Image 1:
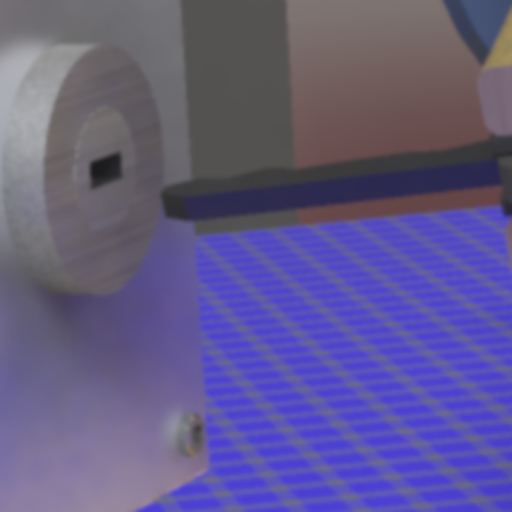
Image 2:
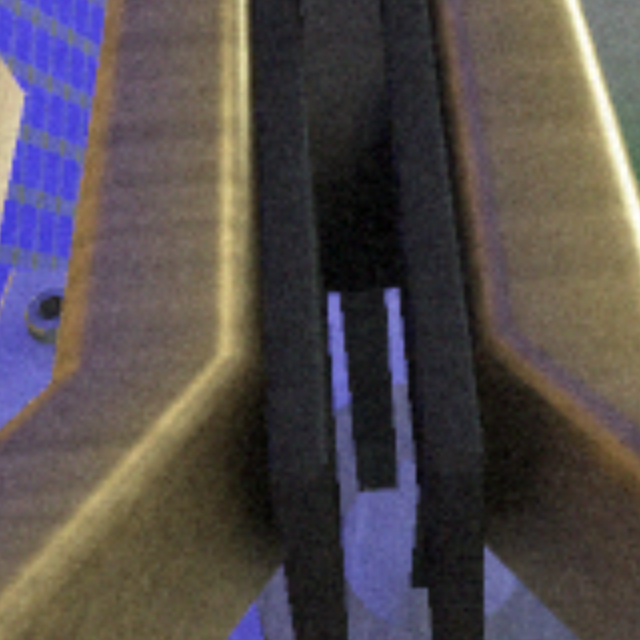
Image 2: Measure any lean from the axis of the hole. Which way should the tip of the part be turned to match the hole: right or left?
Right

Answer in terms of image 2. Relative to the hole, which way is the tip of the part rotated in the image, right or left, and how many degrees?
Left, 3.2 degrees

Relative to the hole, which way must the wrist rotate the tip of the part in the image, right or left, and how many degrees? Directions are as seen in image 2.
Right, 3.2 degrees

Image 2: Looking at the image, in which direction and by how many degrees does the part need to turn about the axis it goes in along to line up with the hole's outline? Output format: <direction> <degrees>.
clockwise 9.6

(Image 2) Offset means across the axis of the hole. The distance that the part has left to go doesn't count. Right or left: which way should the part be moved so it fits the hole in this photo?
right

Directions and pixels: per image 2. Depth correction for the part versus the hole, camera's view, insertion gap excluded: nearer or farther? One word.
nearer

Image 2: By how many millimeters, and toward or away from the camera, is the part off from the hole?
1 mm away from the camera.

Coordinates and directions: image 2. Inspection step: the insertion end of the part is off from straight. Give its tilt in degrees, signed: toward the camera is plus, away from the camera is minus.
-10.9°

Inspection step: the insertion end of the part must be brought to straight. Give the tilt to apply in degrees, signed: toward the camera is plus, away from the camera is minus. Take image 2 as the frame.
10.9°

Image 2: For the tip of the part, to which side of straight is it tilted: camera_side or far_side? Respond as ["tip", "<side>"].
["tip", "far_side"]
